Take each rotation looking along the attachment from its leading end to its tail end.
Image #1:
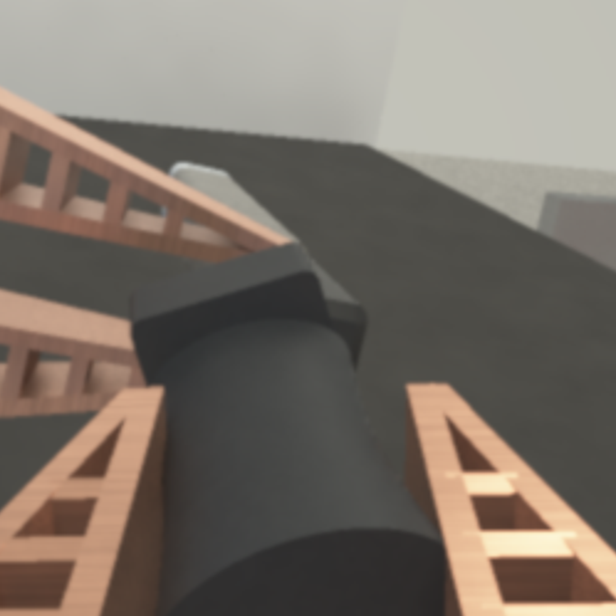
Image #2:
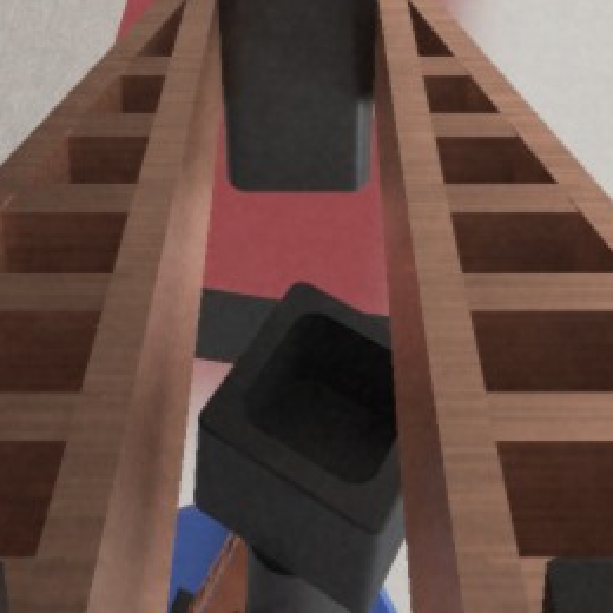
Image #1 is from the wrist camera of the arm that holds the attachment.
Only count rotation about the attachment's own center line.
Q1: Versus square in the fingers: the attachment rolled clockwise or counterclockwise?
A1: Clockwise
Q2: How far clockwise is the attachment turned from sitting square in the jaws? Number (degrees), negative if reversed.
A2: 14
